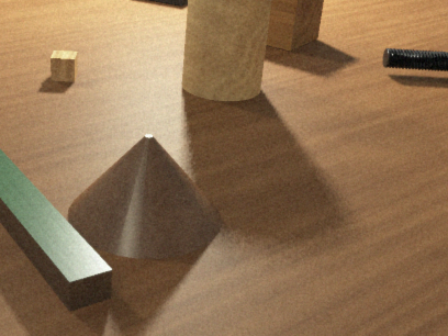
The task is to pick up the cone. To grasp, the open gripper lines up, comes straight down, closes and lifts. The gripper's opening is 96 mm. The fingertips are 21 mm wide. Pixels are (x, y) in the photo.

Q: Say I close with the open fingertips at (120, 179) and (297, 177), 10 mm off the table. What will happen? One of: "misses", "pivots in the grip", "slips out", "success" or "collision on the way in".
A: collision on the way in
